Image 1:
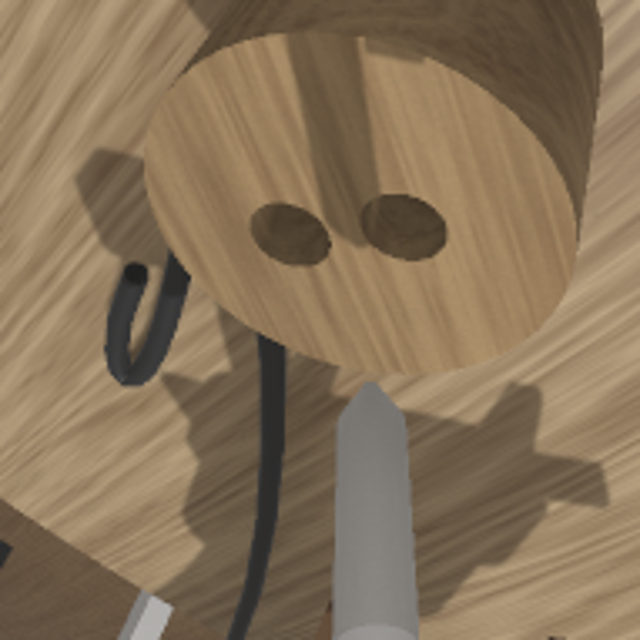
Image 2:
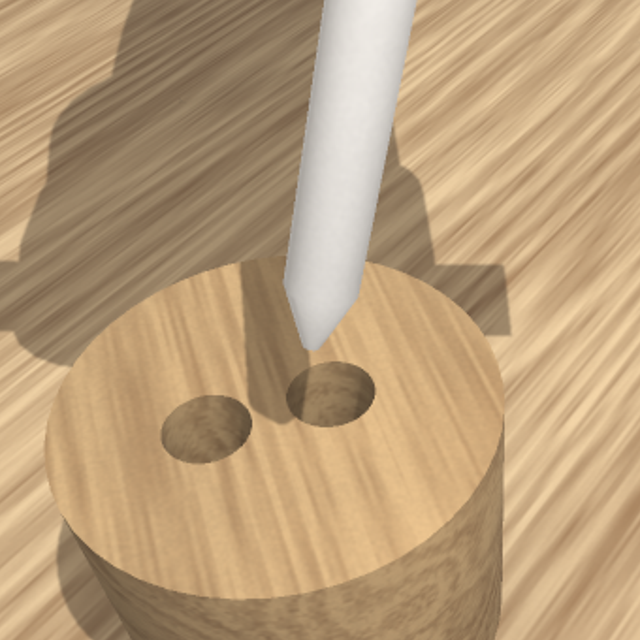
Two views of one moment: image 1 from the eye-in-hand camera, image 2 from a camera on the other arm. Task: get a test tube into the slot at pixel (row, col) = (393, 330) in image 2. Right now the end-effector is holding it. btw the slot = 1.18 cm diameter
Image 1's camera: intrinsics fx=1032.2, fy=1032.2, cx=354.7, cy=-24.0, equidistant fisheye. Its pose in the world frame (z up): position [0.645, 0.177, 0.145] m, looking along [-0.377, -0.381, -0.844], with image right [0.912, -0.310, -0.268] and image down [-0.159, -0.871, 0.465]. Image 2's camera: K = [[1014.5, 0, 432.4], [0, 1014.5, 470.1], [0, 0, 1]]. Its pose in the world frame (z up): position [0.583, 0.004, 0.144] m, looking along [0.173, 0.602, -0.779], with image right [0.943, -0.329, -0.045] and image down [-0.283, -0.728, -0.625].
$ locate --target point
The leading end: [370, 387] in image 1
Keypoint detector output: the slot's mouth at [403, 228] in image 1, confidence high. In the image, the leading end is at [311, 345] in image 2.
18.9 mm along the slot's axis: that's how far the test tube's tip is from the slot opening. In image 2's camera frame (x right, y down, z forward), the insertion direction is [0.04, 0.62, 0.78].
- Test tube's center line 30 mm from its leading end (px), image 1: [374, 565]
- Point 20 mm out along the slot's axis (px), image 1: [363, 339]
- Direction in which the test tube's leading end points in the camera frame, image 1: [0.00, -0.27, 0.96]
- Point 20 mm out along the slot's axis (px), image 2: [309, 275]
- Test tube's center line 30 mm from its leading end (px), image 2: [358, 73]
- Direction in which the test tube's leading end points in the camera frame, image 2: [-0.22, 0.77, 0.60]
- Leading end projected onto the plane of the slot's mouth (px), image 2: [332, 454]
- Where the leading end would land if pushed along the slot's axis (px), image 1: [406, 284]
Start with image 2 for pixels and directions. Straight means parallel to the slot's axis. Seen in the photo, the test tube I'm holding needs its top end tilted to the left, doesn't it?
Yes
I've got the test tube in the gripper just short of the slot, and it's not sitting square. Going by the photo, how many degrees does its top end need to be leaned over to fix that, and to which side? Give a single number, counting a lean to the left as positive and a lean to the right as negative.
17°
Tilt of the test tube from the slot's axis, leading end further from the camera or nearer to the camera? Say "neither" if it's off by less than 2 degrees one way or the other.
Nearer
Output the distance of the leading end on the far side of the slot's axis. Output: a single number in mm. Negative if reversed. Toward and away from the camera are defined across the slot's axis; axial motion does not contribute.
-10.4
